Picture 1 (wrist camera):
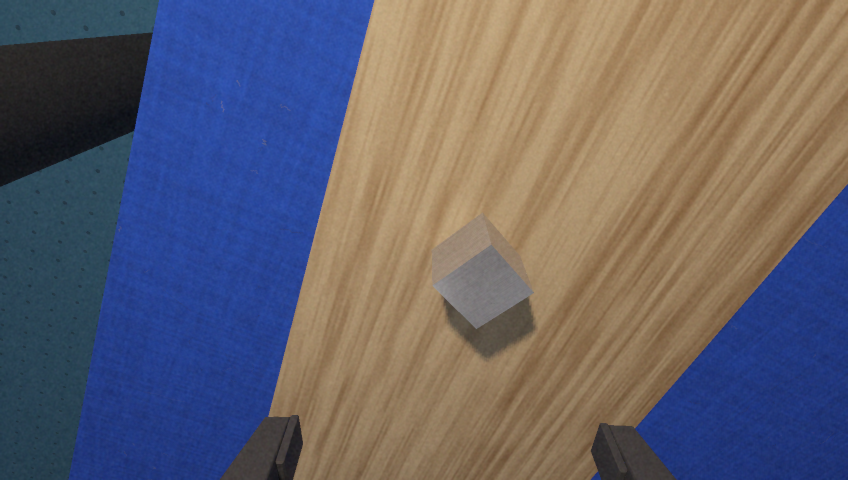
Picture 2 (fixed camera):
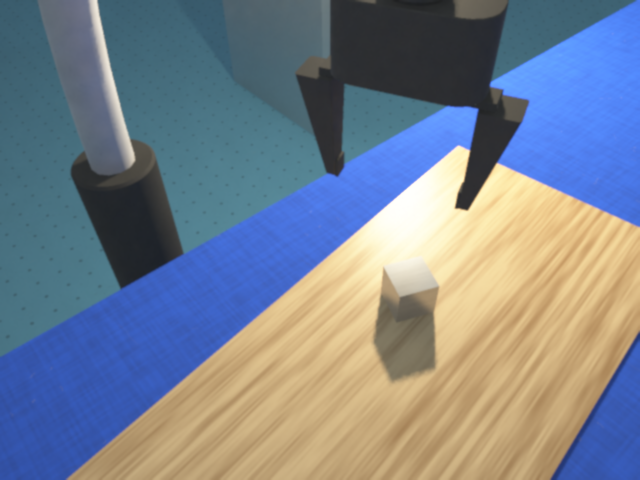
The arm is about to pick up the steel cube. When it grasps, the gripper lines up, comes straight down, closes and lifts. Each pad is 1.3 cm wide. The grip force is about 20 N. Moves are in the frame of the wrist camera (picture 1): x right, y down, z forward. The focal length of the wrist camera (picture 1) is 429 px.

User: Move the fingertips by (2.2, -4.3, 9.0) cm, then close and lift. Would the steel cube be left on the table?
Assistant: No.

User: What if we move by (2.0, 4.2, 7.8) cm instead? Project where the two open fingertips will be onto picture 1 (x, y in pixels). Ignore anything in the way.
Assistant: (388, 444) and (571, 448)

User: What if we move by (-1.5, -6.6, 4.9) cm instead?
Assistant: (297, 218) and (511, 224)
